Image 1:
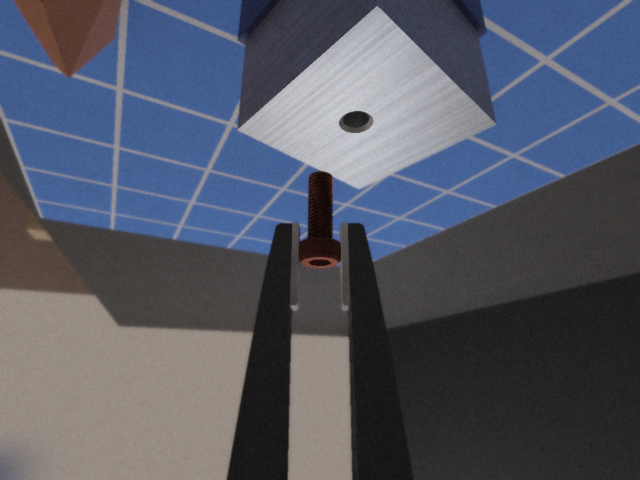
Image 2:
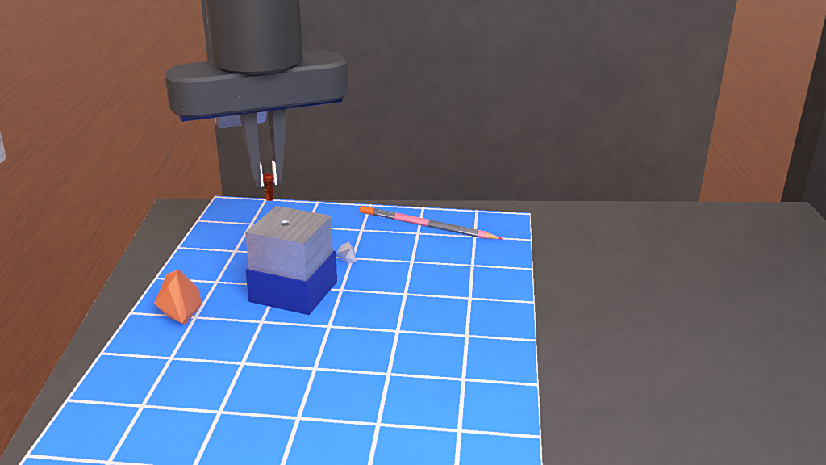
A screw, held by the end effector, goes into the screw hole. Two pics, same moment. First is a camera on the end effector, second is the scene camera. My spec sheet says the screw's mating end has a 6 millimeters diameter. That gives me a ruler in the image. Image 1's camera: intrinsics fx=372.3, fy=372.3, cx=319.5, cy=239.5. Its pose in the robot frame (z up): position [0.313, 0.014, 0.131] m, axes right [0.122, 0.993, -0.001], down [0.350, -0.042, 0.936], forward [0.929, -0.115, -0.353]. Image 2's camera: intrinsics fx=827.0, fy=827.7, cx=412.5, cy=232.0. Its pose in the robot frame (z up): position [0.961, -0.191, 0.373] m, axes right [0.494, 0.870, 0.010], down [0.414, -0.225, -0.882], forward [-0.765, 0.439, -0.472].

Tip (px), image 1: x=320, y=177
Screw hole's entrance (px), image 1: x=356, y=122
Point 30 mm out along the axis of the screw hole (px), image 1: x=360, y=223
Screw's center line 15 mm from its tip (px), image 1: x=320, y=235
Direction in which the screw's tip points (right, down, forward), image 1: [0.01, -0.93, 0.36]
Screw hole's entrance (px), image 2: x=285, y=223
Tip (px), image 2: x=269, y=199
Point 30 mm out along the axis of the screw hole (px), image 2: x=282, y=189
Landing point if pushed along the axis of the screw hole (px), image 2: x=271, y=222
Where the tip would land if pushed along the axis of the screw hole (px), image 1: x=320, y=108
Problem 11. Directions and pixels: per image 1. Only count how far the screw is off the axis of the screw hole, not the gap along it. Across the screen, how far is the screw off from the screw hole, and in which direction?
9.3 mm to the left
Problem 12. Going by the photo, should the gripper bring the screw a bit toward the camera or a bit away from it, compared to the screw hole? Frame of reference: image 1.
A bit away from the camera, 6.2 mm.
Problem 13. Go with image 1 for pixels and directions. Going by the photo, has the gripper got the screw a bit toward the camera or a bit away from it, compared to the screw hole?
A bit toward the camera, 6.2 mm.
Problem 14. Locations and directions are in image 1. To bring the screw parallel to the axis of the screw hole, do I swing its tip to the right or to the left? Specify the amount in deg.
0°
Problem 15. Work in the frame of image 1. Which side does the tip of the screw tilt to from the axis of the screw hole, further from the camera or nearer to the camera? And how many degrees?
0°
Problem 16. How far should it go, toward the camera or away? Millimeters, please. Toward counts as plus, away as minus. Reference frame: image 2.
+3.4 mm
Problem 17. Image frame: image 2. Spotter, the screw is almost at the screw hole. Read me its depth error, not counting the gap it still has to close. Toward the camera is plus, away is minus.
-3.4 mm
